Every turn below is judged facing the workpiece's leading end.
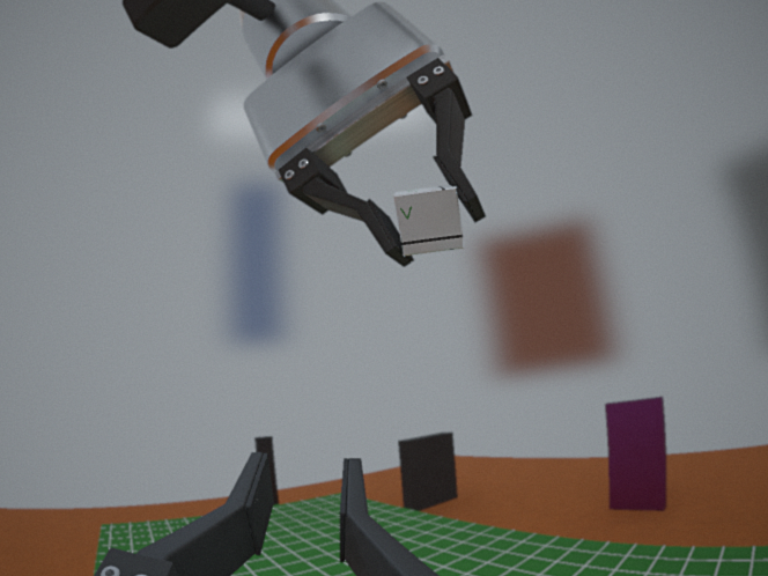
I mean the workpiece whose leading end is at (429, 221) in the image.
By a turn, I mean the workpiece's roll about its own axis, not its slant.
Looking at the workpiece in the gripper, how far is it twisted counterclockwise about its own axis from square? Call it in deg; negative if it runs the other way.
-25
